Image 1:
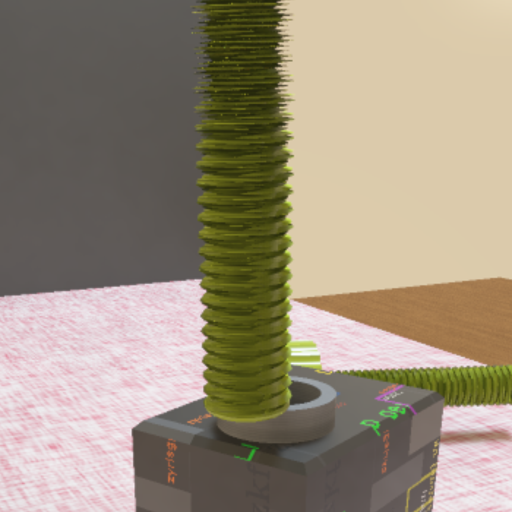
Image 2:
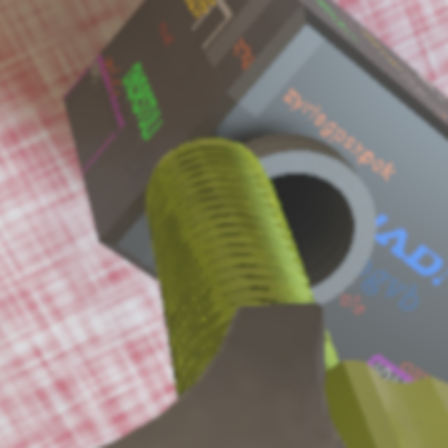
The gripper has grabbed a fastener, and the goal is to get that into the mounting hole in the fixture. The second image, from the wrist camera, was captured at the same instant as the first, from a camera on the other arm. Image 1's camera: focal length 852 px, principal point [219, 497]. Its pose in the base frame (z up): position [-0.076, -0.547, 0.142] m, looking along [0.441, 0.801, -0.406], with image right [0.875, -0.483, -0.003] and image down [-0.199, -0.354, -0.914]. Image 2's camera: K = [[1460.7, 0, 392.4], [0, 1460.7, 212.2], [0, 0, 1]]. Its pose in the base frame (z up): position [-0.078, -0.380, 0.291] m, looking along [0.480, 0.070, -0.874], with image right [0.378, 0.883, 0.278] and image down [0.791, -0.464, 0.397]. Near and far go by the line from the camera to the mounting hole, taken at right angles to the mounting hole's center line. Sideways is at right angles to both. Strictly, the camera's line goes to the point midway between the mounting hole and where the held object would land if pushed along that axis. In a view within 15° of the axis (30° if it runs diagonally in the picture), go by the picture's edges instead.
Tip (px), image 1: [247, 406]
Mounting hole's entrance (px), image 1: [276, 391]
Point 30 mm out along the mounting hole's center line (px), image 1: [279, 264]
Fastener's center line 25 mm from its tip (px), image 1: [246, 296]
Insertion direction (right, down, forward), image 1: [0.00, 0.91, 0.41]
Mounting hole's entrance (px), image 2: [290, 234]
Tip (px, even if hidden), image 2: [208, 195]
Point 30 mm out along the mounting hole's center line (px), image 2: [336, 320]
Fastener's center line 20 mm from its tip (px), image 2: [221, 246]
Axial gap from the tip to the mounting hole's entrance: 0.8 mm
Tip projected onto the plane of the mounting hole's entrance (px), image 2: [207, 193]
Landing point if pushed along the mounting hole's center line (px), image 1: [247, 409]
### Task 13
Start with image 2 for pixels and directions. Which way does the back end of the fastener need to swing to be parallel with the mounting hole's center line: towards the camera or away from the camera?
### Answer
Away
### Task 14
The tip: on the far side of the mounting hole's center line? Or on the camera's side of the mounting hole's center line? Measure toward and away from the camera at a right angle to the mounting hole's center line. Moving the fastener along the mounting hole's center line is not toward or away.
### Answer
Camera's side
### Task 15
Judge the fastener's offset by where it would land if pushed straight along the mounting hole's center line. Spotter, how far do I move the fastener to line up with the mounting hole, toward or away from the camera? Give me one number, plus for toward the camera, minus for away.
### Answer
-12.9 mm
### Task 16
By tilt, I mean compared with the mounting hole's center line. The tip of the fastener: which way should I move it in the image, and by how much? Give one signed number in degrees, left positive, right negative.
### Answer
3°
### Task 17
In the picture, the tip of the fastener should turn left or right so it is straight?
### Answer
left
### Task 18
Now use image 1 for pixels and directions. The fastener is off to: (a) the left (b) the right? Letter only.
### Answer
a
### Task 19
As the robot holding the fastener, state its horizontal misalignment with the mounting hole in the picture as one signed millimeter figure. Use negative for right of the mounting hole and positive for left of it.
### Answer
+6.8 mm
